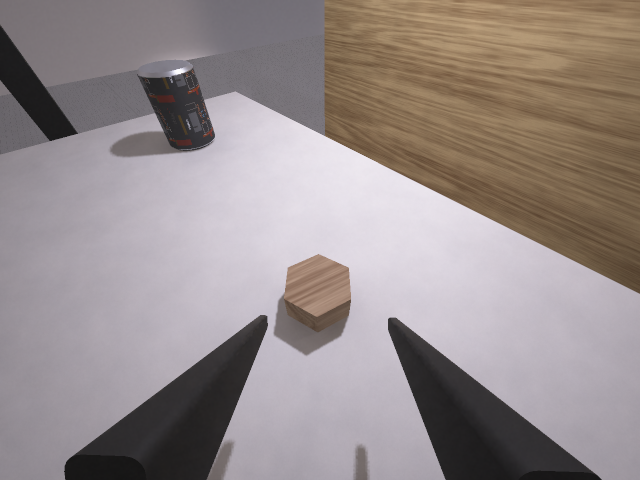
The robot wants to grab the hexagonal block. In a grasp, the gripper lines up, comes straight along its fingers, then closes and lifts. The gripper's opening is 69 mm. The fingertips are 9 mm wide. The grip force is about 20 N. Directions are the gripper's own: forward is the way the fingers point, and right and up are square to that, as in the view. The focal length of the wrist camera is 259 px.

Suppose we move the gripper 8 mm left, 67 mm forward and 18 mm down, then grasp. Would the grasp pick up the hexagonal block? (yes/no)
yes

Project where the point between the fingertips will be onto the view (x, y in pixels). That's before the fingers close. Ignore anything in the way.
(317, 307)

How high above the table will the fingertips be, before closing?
8 mm
